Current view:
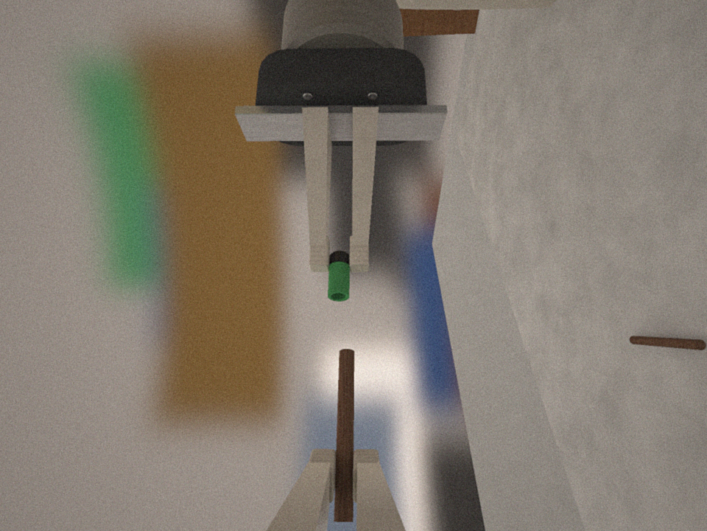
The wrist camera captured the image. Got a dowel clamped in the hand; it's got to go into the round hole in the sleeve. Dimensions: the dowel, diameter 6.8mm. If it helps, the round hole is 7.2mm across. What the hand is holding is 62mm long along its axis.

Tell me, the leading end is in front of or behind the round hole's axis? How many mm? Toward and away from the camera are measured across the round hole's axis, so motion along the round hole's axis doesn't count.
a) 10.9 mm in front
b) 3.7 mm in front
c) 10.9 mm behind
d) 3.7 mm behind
b
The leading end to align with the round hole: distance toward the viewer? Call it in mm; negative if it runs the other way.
-3.7
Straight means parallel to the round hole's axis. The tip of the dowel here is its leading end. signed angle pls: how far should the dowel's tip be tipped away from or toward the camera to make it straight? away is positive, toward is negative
-3°
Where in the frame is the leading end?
(346, 351)
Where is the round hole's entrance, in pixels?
(338, 296)
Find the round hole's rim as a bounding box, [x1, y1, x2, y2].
[331, 293, 345, 300]
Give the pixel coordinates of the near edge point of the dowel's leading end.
(346, 348)
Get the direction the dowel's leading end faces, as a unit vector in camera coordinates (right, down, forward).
[0.01, -0.82, 0.57]
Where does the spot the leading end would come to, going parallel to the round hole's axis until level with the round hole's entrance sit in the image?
(347, 293)
